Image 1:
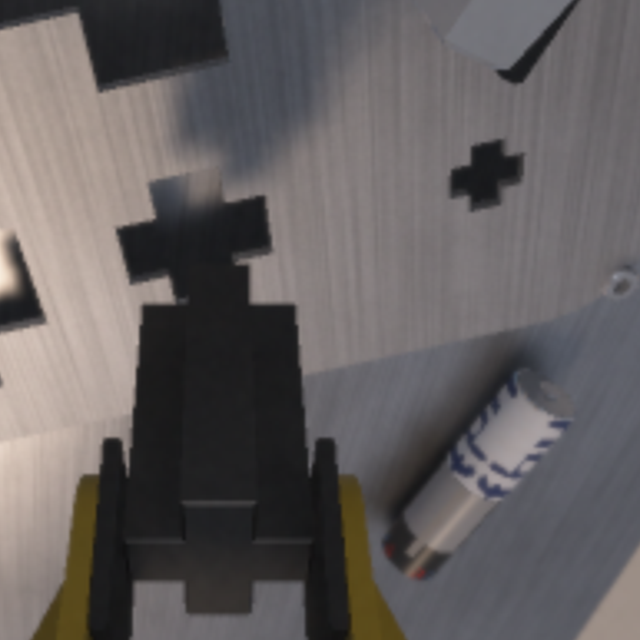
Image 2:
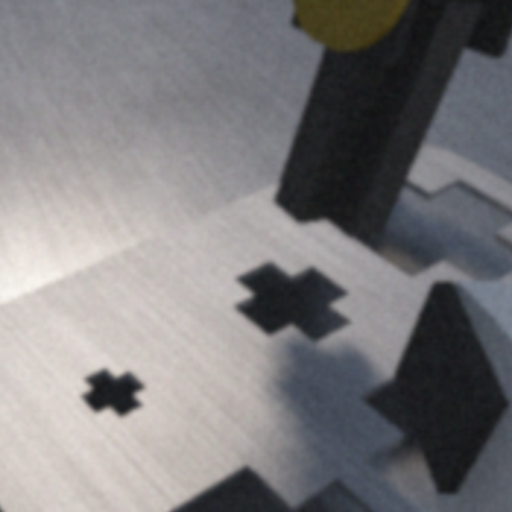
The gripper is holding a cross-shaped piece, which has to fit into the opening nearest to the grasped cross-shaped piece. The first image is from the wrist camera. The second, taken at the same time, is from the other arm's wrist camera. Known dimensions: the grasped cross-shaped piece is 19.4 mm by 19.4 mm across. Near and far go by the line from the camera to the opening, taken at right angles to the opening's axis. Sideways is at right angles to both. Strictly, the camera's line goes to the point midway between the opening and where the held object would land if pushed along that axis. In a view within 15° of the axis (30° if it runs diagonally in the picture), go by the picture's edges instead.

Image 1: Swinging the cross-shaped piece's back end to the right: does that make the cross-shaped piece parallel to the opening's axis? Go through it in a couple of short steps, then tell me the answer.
Tip at (218, 324)
30 mm back along its center line: (218, 502)
If it were straight, that would be at (261, 493)
The difference has a component of 43.7 px to the left
At about 9.2 px/mm, that's 43.7 / 9.2 = 4.8 mm
Its back end leans asin(4.8 / 30) = 9° that way, so its tip points to the right
=> Yes

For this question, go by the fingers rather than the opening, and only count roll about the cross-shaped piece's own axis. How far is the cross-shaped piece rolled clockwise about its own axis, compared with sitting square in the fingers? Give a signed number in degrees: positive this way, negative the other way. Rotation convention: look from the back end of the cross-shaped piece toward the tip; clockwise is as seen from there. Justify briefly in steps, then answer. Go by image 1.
Across its tip, its midline runs from (146, 324) to (290, 324)
Square in the fingers, that would run from (146, 324) to (290, 324)
So it's rolled about 0°
=> 0

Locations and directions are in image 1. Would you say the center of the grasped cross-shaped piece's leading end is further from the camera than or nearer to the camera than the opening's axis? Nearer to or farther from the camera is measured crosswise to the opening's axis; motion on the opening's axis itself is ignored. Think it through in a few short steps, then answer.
Image 1: tip at (218, 324), opening at (196, 241)
Image 2: tip at (328, 208), opening at (291, 299)
Let g be the gap along the axis, d the offset away from image 1's camera, and s the offset to the right in image 1
s ≈ 0.2 mm
In image 1 it looks 10.8 mm out along the axis: 0.56 g + 0.83 d = 10.8
In image 2 it looks 2.0 mm across the axis (right is positive): -0.84 d - 0.54 s = 2.0
Solving: g = 23.0 mm, d = -2.5 mm
=> Nearer

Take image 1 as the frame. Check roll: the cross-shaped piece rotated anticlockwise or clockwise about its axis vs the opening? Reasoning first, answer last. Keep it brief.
Across its tip, its midline runs from (146, 324) to (290, 324)
Matched to the opening, that would run from (148, 332) to (290, 316)
So it's rolled about 9° clockwise
=> Clockwise
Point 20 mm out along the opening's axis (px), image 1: (217, 324)
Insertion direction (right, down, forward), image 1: [-0.16, -0.72, 0.67]
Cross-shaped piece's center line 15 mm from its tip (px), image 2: (359, 128)
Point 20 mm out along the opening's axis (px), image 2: (314, 216)
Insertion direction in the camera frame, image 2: [-0.01, 0.71, 0.71]
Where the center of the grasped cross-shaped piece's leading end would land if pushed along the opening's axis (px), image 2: (300, 307)
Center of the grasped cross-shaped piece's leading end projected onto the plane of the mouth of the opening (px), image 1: (193, 226)
